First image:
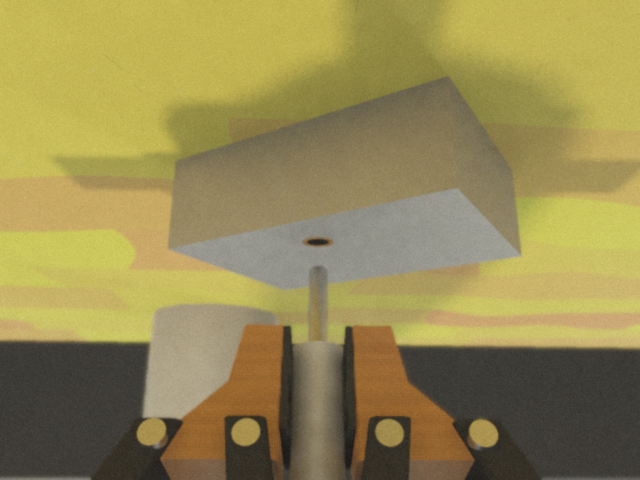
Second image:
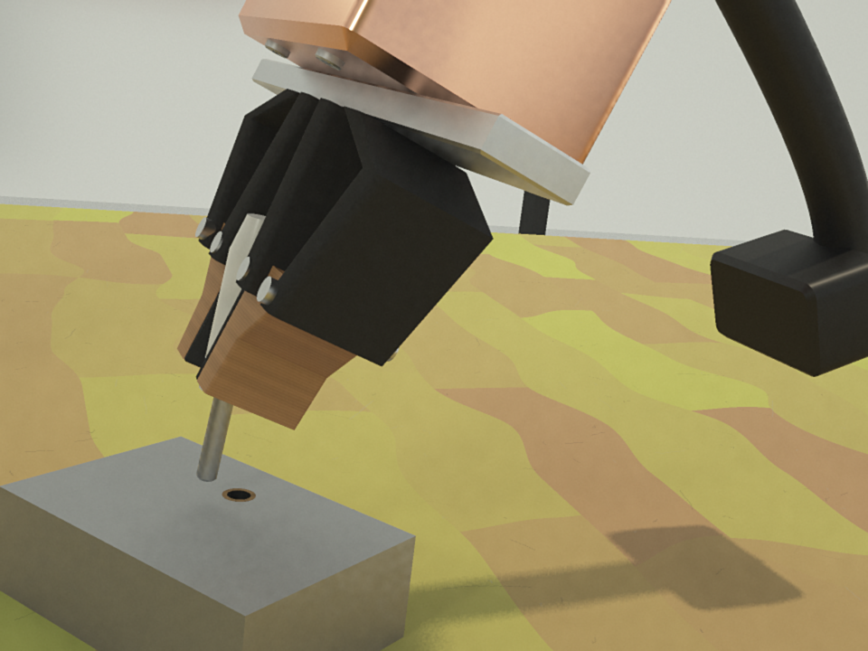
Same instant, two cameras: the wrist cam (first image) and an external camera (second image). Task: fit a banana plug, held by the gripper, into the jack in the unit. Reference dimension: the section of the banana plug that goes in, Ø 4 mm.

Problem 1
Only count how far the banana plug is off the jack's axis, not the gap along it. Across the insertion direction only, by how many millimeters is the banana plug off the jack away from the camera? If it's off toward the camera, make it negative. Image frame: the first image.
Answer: +7 mm
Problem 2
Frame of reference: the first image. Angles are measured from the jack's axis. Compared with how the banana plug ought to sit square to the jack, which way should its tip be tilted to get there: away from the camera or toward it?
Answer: Toward it
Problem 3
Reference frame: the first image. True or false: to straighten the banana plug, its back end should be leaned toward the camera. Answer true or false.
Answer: false
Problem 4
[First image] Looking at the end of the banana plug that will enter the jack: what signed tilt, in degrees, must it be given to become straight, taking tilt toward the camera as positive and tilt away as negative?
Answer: 8°
